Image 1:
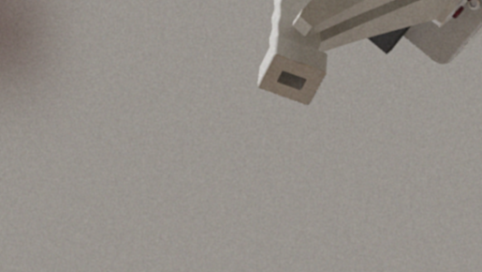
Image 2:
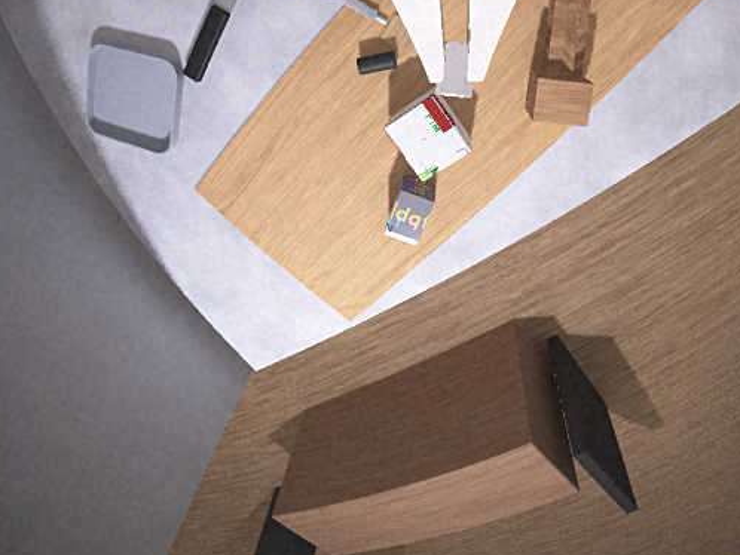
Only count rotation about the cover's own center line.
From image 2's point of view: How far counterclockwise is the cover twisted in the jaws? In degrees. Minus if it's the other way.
-7
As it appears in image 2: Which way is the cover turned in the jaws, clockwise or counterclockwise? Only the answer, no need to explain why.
Clockwise
